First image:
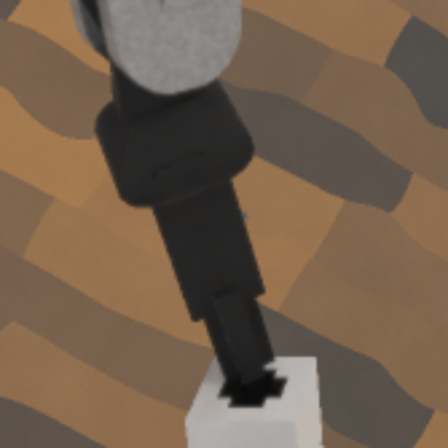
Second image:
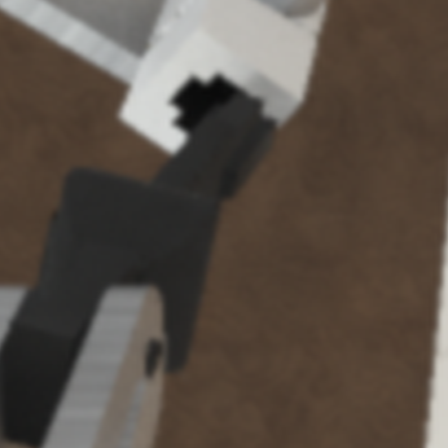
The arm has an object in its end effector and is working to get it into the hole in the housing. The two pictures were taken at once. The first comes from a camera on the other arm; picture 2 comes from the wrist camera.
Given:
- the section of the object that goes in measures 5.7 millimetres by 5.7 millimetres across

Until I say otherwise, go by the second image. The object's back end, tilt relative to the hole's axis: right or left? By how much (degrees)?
Left, 10°
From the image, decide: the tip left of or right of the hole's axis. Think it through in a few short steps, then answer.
Tip at [245, 124], hole at [210, 109]
Gap along the axis ≈ 0.8 mm
Pushed straight in, it lands at [246, 119]
Its miss has a component of 37.6 px right
Scale that way ≈ 11.26 px/mm
Offset = 37.6 / 11.26 = 3.3 mm
So: Right
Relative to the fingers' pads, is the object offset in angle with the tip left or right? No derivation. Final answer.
Right
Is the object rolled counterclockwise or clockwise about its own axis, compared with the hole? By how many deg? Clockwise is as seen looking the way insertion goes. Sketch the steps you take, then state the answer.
Across its tip, its midline runs from [214, 116] to [276, 132]
Matched to the hole, that would run from [221, 103] to [269, 145]
So it's rolled about 28° counterclockwise
So: Counterclockwise, 28°
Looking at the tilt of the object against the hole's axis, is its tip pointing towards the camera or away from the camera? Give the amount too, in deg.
Away, 10°
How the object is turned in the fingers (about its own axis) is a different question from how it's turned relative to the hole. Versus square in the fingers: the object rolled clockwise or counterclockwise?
Clockwise
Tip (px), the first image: [248, 364]
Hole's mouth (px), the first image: [253, 387]
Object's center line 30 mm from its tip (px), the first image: [178, 152]
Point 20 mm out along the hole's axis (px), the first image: [236, 224]
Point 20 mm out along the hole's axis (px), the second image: [167, 242]
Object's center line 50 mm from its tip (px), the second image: [34, 381]
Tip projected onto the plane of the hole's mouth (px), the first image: [248, 371]
